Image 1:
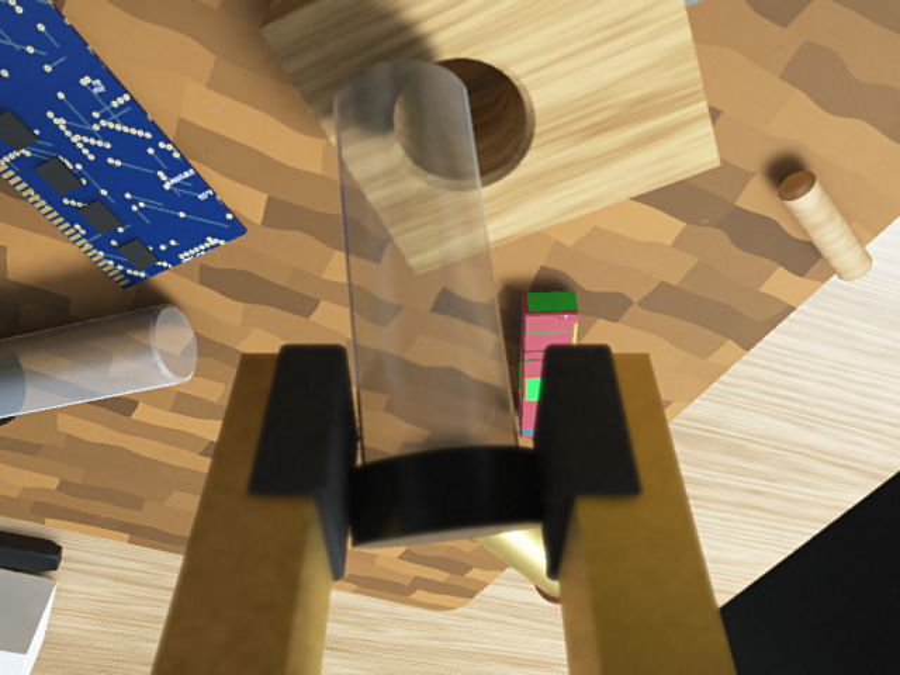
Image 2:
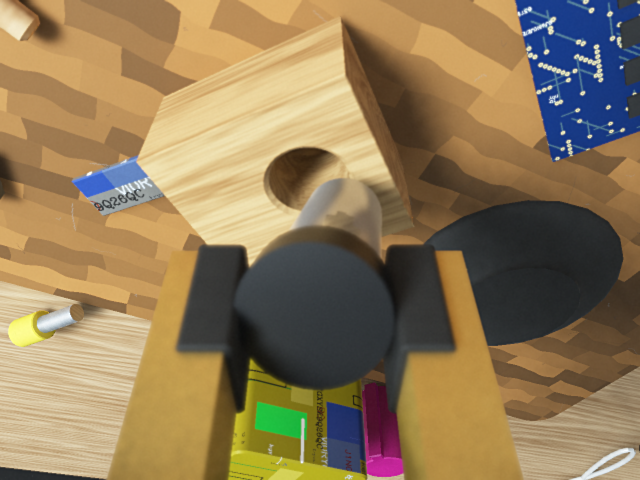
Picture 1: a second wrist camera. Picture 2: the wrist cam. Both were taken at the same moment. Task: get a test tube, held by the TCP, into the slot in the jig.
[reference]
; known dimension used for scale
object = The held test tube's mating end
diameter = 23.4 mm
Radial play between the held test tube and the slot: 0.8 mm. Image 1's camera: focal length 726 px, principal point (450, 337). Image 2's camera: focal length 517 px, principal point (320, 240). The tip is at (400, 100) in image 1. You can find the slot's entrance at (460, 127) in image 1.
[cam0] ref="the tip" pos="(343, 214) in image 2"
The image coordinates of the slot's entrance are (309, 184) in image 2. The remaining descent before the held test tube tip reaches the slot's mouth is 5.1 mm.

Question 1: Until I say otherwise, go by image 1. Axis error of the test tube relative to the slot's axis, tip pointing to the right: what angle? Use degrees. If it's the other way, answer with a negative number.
-8
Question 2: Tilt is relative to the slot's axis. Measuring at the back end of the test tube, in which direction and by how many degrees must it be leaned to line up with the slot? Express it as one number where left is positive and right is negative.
+8°
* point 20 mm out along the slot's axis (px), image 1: (461, 186)
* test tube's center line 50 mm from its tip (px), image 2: (326, 270)
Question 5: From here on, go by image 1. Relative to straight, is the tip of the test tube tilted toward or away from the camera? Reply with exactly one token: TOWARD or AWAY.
TOWARD
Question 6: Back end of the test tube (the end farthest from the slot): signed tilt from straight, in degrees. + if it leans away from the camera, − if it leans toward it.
27°
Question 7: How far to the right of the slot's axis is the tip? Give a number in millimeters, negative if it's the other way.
-11
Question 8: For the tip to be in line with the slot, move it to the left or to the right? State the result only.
right
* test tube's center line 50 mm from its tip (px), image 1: (431, 375)
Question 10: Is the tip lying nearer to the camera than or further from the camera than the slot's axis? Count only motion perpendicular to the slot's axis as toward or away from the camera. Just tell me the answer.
nearer
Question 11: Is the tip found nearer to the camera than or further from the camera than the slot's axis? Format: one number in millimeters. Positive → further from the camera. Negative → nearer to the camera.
-7
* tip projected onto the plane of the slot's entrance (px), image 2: (343, 203)
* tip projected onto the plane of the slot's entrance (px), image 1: (401, 87)
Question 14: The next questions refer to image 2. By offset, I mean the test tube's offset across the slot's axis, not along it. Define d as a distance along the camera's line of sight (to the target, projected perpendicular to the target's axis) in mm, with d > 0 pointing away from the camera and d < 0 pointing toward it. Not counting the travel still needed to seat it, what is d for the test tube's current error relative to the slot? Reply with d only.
8
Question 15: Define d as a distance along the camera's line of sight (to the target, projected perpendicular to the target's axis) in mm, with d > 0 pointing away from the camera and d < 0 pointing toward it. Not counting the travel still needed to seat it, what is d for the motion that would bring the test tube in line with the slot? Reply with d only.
-8
